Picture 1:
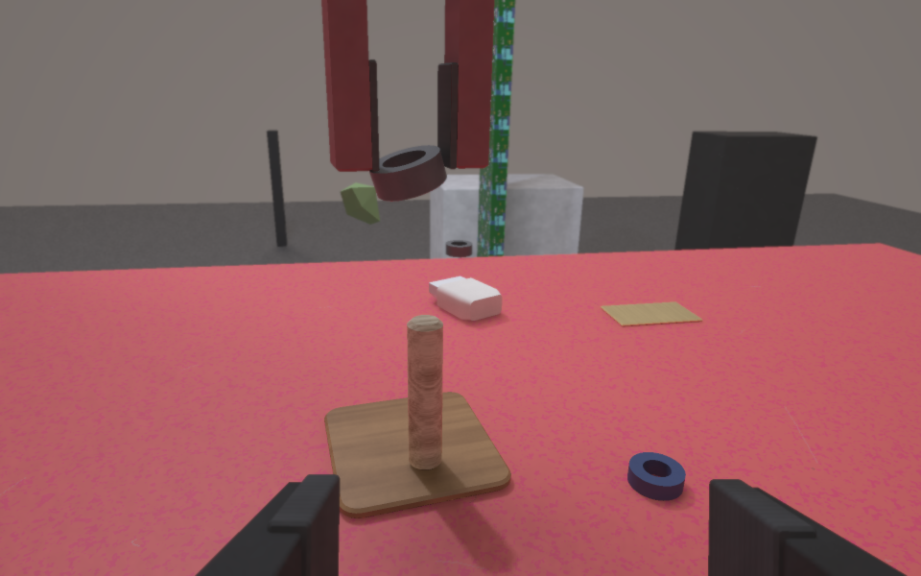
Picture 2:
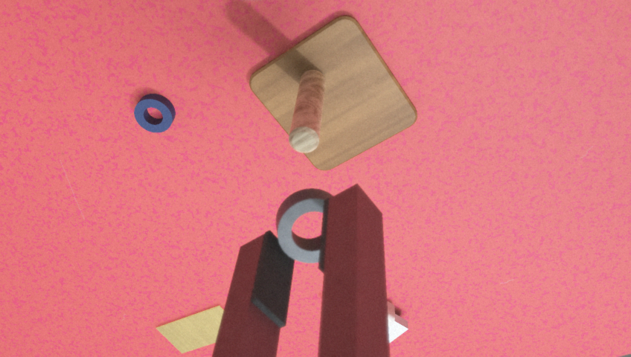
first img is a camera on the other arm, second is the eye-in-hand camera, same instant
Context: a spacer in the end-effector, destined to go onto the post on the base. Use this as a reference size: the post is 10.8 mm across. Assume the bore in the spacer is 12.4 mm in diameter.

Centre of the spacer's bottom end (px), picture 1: (412, 186)
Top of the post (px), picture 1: (425, 319)
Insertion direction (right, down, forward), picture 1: [-0.02, 0.94, 0.33]
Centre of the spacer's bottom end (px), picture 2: (309, 219)
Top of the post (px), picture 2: (303, 142)
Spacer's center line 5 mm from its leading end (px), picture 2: (311, 227)
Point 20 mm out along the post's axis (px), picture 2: (298, 174)
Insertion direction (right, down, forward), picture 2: [0.06, -0.58, 0.81]
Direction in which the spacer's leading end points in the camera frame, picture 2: [-0.13, -0.36, 0.92]
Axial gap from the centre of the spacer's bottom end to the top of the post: 38.4 mm
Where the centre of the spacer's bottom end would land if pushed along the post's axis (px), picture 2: (317, 150)
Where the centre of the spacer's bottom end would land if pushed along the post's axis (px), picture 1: (413, 313)

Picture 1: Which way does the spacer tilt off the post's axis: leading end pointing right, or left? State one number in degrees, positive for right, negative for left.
16

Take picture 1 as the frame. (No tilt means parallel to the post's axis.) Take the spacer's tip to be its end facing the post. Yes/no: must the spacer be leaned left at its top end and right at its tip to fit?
no

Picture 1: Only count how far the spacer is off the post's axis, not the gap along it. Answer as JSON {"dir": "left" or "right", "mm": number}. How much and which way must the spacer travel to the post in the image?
{"dir": "right", "mm": 3.5}

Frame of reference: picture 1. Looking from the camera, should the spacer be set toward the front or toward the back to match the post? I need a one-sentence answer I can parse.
It should be set toward the front.

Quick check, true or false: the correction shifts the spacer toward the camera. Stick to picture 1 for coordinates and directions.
True

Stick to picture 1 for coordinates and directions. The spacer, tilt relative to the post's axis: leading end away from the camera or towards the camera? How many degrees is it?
Away, 9°

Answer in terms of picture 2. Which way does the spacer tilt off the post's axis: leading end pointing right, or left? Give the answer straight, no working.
Left

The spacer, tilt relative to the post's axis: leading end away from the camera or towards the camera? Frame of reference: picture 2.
Away

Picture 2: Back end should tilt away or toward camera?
away
